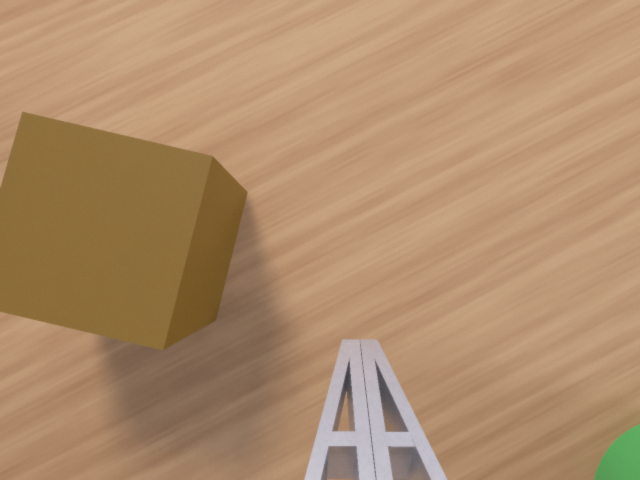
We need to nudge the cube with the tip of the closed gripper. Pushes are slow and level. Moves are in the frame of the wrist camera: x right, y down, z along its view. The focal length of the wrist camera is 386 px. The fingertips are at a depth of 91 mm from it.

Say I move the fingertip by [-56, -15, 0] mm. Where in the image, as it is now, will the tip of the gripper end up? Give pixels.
[122, 291]

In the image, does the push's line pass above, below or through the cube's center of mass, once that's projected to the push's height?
Below it

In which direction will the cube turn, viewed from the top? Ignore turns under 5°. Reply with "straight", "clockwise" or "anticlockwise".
clockwise
